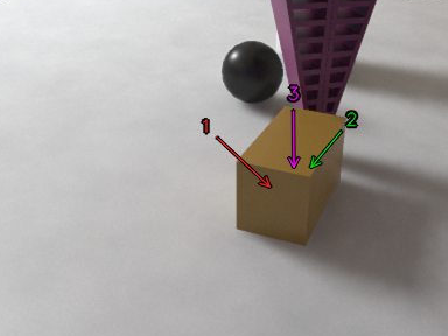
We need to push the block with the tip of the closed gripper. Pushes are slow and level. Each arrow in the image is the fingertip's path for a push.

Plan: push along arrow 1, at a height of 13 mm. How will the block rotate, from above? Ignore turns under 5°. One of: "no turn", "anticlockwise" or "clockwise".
anticlockwise
